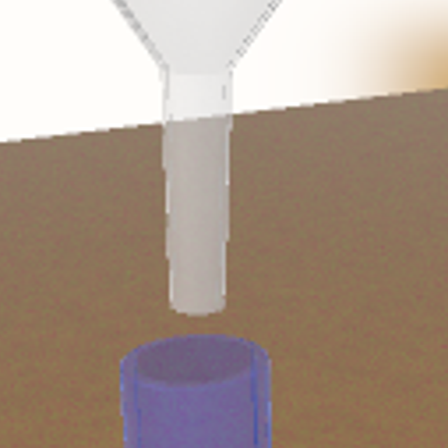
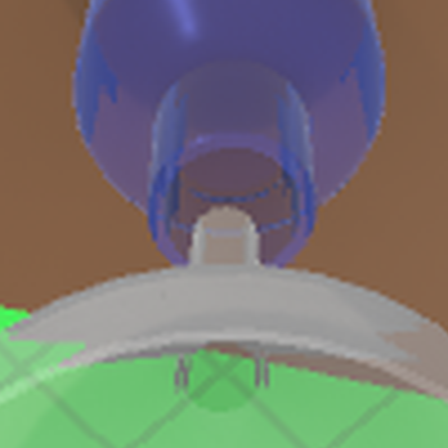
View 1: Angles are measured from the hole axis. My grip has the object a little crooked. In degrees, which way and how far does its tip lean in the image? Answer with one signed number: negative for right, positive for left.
3°
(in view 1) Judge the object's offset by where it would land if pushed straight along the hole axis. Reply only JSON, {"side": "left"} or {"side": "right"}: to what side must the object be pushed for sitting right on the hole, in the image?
{"side": "left"}
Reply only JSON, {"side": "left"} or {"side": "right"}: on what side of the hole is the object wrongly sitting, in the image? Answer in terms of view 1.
{"side": "right"}
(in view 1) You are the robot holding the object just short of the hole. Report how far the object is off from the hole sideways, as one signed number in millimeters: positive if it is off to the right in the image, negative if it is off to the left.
+0.8 mm
